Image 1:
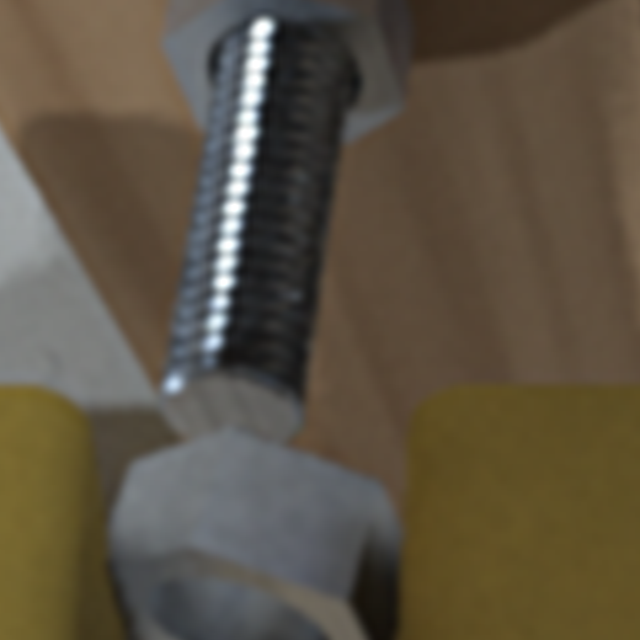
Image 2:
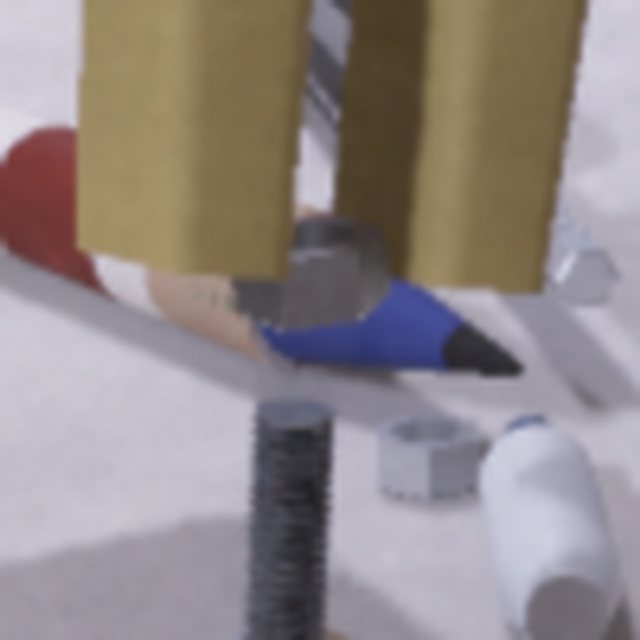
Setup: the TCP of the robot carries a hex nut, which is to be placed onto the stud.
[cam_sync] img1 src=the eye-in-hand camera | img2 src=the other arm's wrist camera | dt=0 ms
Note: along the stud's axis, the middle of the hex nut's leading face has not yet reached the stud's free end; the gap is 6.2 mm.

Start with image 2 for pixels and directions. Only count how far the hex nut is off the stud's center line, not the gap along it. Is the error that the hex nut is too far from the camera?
Yes

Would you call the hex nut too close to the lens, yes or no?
No

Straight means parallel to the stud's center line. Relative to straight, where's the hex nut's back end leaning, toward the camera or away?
It's leaning toward the camera.

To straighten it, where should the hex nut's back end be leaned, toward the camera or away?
It should be leaned away from the camera.
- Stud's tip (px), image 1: (230, 416)
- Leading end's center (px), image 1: (278, 508)
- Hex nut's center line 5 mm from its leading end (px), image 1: (240, 626)
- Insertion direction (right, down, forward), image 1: [0.11, -0.89, 0.43]
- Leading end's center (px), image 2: (313, 307)
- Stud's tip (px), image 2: (294, 409)
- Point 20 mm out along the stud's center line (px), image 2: (307, 123)
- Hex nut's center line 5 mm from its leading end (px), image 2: (306, 239)
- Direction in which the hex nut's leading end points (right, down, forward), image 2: [0.08, 0.97, 0.21]
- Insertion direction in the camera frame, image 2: [-0.05, 0.99, 0.14]
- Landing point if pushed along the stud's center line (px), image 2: (309, 392)
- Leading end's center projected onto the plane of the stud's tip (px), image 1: (298, 369)
